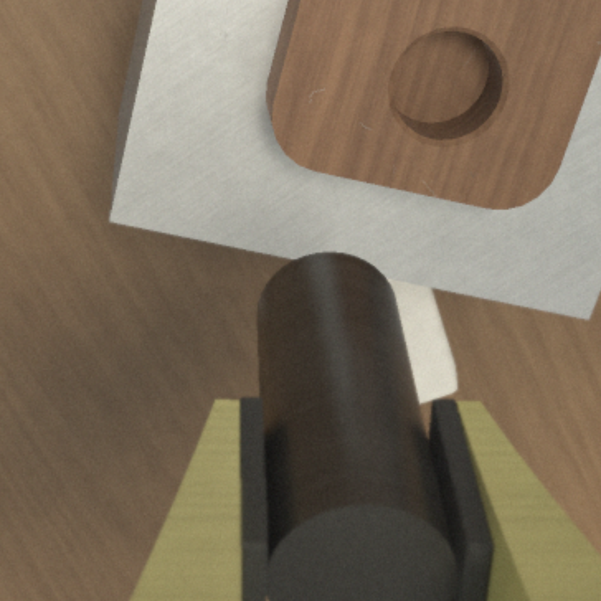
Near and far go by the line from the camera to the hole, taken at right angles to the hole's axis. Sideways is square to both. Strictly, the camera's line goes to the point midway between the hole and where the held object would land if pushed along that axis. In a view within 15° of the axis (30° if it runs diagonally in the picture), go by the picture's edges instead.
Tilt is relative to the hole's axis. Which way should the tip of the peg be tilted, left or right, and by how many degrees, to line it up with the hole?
Left, 5 degrees

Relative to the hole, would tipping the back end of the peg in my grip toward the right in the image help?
Yes

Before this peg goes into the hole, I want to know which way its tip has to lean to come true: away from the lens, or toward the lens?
Away from the lens

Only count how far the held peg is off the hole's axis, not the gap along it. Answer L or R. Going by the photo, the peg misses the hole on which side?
L

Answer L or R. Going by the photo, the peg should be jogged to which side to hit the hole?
R

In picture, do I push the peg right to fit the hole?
Yes
